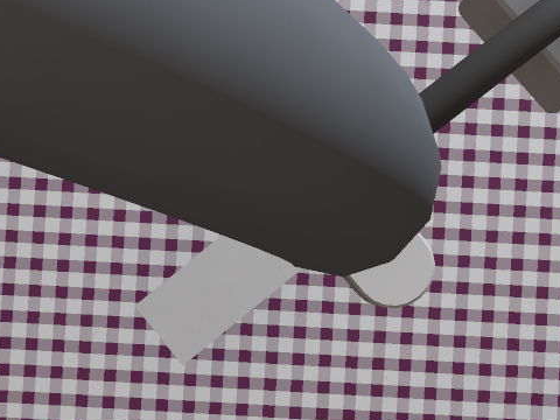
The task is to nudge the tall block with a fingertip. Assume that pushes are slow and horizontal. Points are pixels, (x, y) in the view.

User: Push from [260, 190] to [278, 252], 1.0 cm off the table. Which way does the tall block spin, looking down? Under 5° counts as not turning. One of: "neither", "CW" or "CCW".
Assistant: CW
